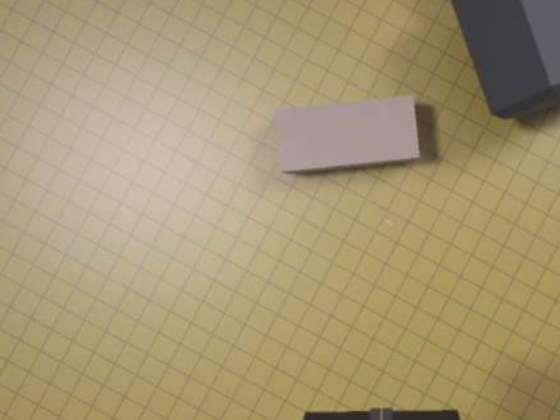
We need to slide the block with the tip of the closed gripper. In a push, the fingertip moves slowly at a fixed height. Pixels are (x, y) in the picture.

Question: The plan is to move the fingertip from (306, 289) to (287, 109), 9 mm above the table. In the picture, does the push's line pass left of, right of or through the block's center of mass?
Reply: Left of it

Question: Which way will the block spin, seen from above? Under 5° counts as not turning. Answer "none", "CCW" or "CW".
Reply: CW
